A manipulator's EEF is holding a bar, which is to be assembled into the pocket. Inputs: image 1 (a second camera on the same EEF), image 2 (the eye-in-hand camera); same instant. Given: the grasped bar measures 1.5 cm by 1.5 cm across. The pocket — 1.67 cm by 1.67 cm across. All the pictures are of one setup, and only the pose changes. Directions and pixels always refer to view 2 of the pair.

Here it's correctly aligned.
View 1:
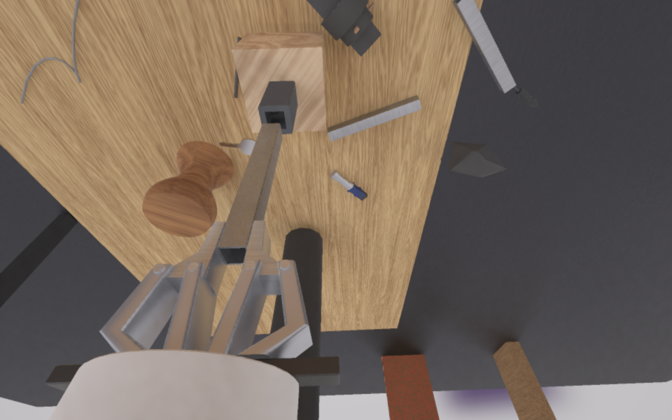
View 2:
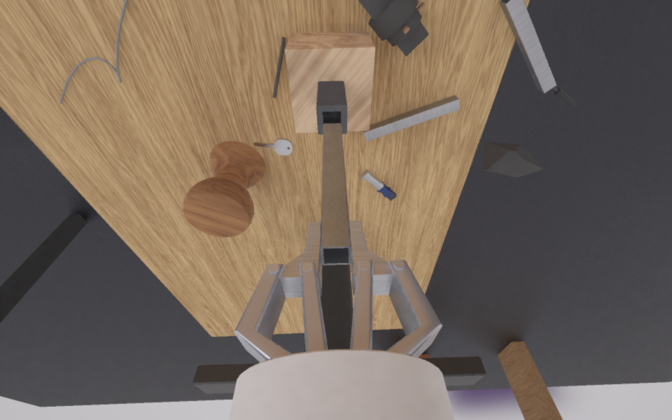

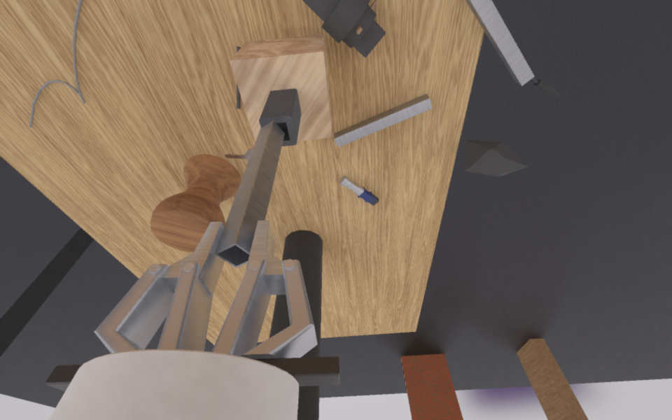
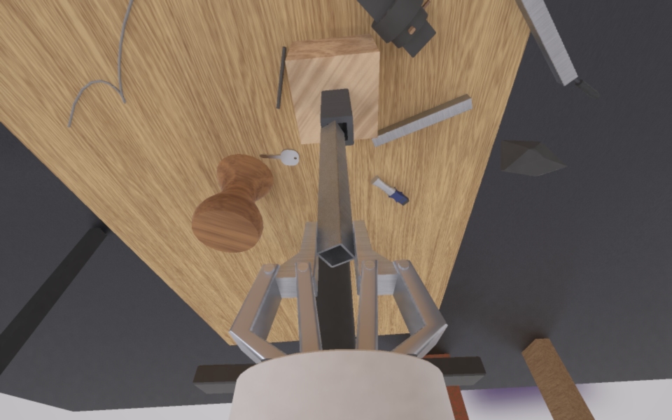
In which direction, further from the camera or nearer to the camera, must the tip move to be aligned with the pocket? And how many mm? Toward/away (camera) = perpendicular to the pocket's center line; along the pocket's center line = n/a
2.1 mm further
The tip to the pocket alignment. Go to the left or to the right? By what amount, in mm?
4.3 mm right
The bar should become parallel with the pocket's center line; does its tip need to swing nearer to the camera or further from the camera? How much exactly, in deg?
0°
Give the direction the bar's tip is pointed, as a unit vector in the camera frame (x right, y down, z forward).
[-0.02, -0.69, 0.72]
